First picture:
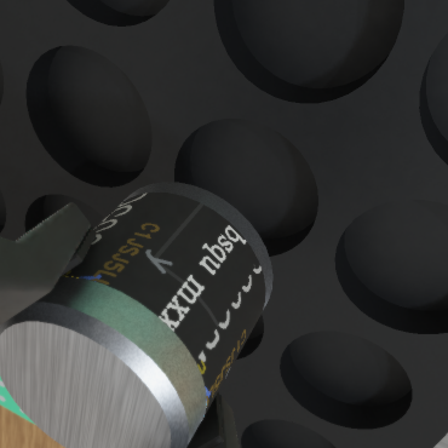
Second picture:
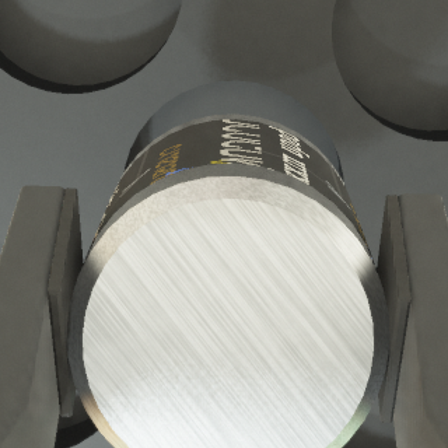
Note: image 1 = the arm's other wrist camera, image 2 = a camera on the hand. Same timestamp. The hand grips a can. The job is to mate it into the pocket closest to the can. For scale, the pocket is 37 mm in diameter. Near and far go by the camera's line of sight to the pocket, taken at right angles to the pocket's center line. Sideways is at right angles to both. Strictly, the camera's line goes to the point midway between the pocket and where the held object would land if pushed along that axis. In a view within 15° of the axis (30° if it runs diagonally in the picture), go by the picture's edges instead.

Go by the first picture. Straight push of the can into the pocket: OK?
Yes. It's lined up and straight, so slide it straight in.
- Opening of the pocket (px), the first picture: (243, 192)
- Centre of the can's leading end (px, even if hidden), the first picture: (193, 256)
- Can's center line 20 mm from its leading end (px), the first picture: (147, 315)
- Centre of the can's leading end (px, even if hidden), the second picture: (231, 235)
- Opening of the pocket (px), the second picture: (233, 190)
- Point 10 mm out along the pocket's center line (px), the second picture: (233, 206)
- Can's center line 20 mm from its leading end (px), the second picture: (229, 279)
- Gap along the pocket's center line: 0.0276 m
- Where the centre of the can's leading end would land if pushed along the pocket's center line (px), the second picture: (232, 188)
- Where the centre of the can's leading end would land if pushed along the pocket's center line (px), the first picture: (242, 193)
